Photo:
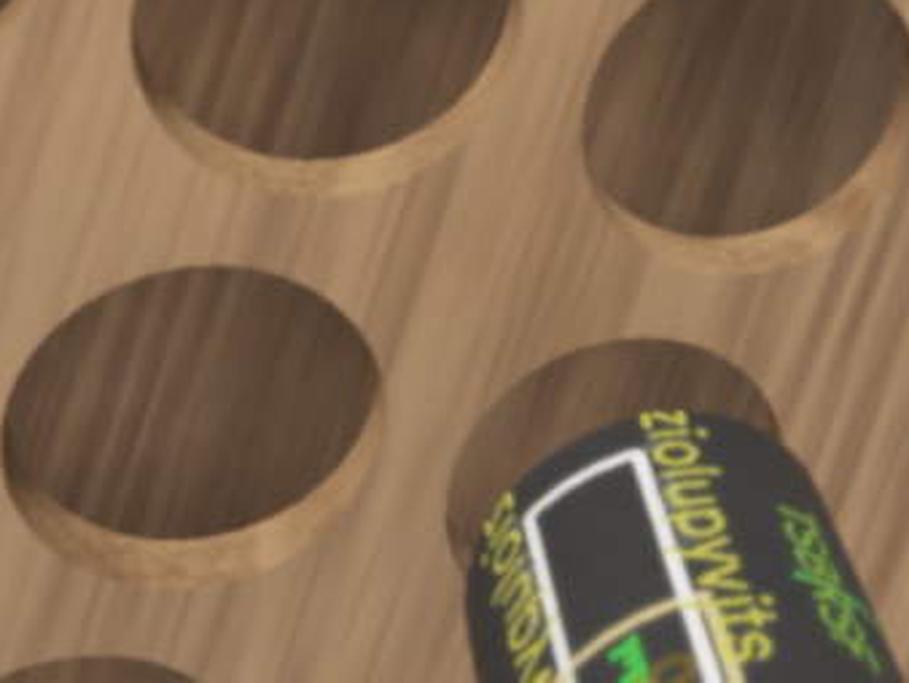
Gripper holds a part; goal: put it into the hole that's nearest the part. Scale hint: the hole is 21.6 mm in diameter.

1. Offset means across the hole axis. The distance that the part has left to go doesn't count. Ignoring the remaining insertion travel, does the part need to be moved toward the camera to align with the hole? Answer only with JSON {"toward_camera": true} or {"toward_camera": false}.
{"toward_camera": false}
